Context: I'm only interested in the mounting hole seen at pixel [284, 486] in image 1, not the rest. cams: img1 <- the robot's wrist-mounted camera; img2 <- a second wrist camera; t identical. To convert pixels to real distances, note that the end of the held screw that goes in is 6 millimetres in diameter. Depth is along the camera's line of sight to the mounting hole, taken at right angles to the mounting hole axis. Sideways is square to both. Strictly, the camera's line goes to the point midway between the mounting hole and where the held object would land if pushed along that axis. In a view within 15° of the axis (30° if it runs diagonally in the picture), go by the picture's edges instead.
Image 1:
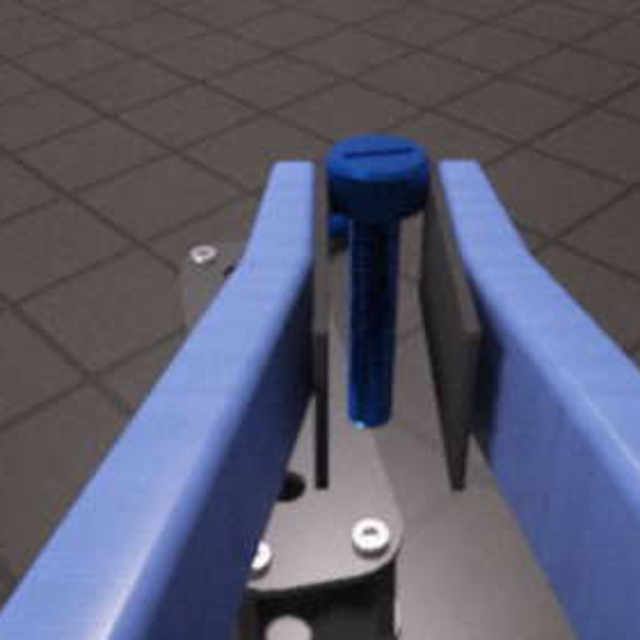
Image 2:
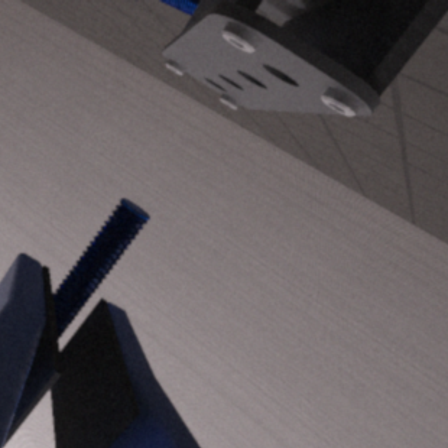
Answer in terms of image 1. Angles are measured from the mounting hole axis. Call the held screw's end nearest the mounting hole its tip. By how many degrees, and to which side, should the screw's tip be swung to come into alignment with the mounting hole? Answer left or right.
1.9 degrees, right
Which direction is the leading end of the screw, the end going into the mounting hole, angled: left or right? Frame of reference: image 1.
left
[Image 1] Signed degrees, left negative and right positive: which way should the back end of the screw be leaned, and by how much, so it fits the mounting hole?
-1.9°
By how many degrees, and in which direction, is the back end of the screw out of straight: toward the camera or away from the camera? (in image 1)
3.5°, away from the camera
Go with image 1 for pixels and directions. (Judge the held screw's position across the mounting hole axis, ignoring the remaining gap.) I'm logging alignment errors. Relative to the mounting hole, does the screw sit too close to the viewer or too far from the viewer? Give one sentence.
It sits too close to the viewer.
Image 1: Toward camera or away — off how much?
14.4 mm toward the camera.
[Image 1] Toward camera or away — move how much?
14.4 mm away from the camera.
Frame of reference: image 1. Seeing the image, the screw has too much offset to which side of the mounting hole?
The right
